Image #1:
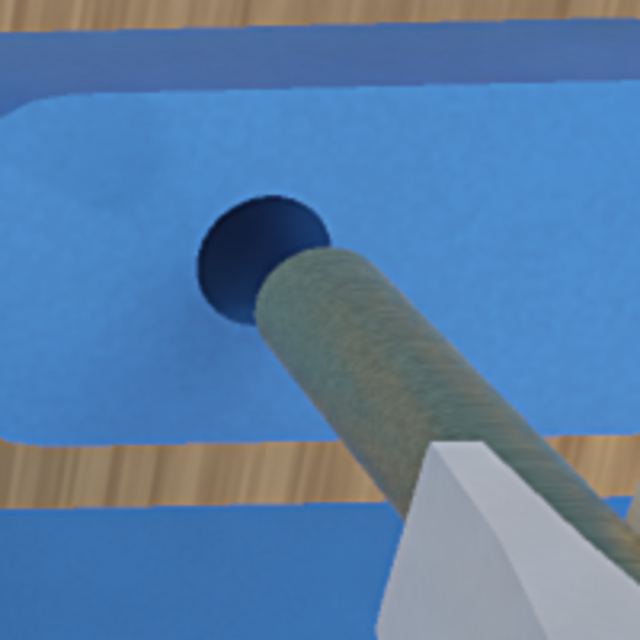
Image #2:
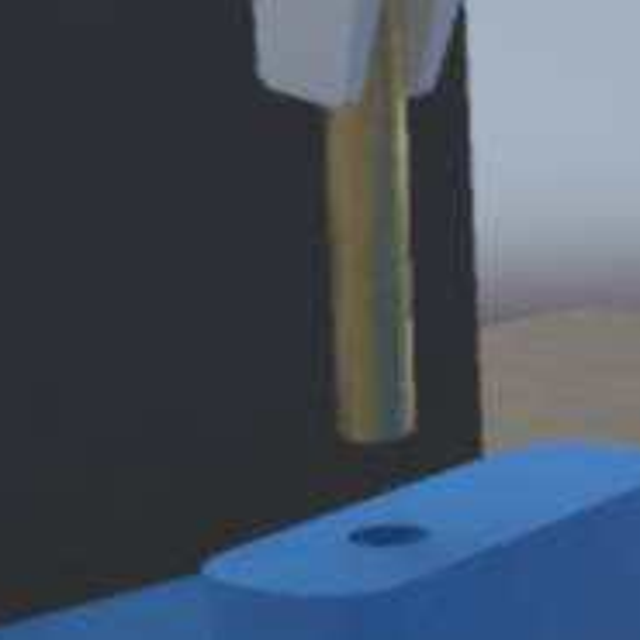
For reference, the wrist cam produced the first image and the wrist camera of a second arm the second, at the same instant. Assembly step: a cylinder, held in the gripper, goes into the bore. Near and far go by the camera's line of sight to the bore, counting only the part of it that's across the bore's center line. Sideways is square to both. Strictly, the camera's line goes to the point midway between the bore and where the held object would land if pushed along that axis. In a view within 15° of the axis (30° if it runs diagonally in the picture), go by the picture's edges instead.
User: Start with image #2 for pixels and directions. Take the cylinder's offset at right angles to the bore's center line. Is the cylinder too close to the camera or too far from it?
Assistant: Too close

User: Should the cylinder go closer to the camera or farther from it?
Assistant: Farther

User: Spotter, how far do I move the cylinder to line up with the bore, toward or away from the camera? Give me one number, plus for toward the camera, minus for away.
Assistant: -1 mm

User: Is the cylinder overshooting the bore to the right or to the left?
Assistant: left

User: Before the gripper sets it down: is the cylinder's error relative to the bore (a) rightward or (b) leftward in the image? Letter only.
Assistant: b

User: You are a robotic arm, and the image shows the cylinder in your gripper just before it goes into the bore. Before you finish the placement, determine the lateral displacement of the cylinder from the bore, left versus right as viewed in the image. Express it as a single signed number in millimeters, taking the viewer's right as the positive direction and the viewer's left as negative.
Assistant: -1 mm

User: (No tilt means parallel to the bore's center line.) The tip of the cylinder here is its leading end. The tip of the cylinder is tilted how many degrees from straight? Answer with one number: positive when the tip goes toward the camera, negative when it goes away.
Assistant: -8.1°
